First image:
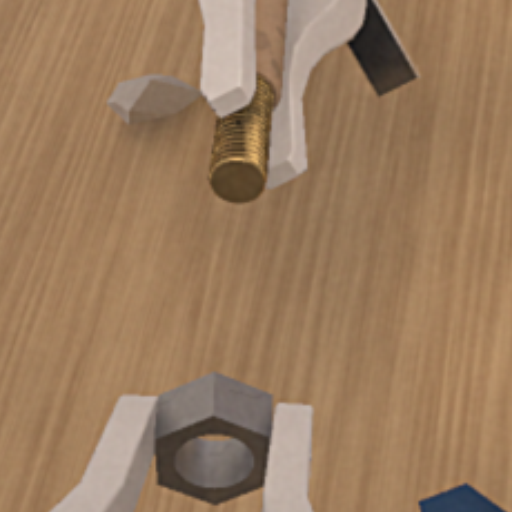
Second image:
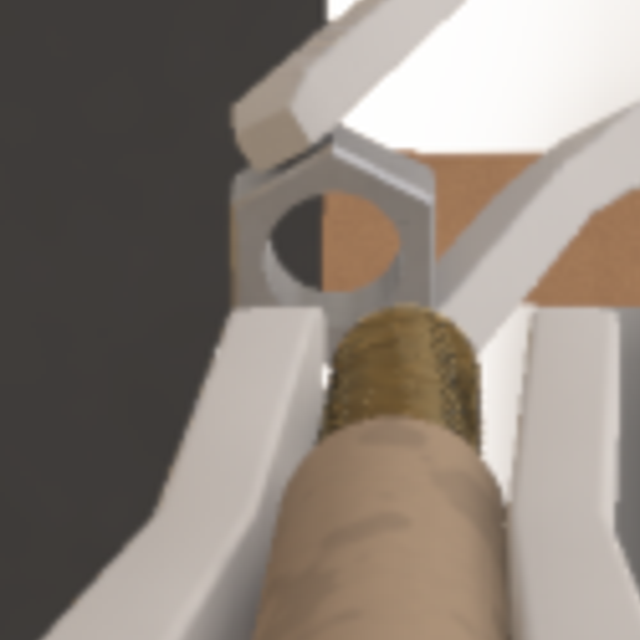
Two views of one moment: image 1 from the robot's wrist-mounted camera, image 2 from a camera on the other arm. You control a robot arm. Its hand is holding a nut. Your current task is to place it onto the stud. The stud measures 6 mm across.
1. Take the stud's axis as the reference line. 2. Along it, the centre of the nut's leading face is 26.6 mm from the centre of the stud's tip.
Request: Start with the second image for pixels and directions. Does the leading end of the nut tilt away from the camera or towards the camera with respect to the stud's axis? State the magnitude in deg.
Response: Away, 2.2°
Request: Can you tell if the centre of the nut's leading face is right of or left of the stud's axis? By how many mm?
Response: Left, 3.7 mm
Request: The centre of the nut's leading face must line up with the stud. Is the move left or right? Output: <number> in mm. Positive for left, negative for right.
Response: -3.7
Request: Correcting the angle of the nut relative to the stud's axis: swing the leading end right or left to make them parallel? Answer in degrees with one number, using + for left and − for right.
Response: 2.1
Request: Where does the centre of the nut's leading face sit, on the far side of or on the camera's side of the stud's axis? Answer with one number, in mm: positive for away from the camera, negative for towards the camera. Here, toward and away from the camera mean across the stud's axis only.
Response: 3.1
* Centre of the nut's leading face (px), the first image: [216, 415]
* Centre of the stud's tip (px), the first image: [237, 182]
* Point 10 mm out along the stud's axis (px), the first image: [230, 246]
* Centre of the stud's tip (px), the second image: [405, 377]
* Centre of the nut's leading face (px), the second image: [333, 260]
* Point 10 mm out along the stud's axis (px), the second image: [411, 304]
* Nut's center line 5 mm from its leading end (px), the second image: [335, 228]
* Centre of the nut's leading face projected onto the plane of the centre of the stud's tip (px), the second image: [299, 443]
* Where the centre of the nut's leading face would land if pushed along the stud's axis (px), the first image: [236, 219]
